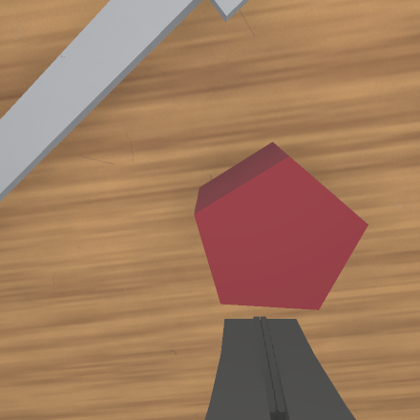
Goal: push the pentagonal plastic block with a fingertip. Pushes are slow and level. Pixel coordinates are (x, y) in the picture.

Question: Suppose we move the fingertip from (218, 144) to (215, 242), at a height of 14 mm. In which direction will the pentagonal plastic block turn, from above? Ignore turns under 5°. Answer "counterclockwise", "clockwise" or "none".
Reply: counterclockwise
